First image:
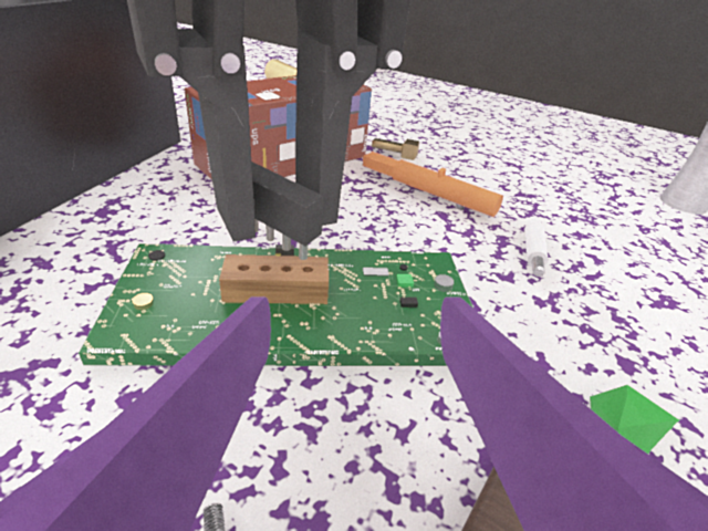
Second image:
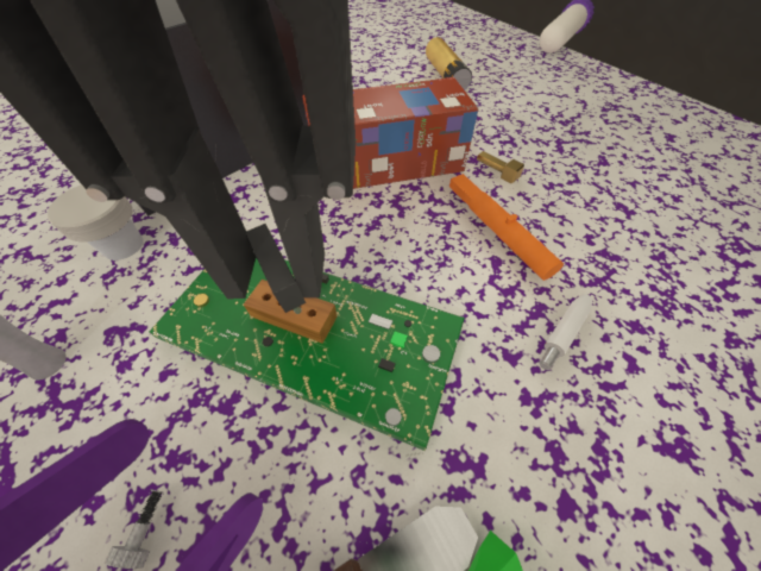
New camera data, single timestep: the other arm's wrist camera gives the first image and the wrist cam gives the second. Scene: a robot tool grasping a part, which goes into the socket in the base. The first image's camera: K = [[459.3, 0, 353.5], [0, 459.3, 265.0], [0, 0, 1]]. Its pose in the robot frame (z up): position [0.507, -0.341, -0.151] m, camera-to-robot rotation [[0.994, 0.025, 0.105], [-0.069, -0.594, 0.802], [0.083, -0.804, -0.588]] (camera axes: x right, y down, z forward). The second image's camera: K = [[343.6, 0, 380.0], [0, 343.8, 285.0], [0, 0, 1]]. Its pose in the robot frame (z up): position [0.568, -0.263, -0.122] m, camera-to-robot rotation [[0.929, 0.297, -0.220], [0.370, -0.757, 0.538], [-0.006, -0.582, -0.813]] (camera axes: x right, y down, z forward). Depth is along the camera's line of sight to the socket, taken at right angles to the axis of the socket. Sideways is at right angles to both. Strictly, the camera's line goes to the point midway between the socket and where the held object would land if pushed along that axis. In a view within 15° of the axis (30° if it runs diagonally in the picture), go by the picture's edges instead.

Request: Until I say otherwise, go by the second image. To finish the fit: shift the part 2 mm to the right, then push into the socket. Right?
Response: No. That move goes the wrong way. Swing the part's top 4° to the right and 4° away from the viewer, pivoting on its leading end. Twist it 39° anticlockwise, as seen from its top. Move the part 2 mm to the left. Then slide it straight in.
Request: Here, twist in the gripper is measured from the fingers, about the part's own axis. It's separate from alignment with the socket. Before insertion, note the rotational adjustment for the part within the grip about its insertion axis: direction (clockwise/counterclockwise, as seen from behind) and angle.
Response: Clockwise, 29°
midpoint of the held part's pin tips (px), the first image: x=278, y=243
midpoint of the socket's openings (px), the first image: x=276, y=267
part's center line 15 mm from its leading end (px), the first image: x=277, y=210
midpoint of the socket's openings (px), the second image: x=289, y=304
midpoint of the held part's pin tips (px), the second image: x=287, y=289
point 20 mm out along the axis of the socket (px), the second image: x=278, y=278
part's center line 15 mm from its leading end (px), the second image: x=277, y=271
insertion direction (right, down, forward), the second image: [0.01, 0.58, 0.81]
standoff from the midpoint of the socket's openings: 10 mm
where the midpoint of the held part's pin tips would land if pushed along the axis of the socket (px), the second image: x=292, y=302
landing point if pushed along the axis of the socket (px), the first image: x=278, y=265
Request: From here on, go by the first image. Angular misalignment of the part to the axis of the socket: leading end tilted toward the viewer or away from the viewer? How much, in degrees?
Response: 5° away
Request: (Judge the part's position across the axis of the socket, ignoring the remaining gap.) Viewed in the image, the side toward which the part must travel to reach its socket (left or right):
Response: Left
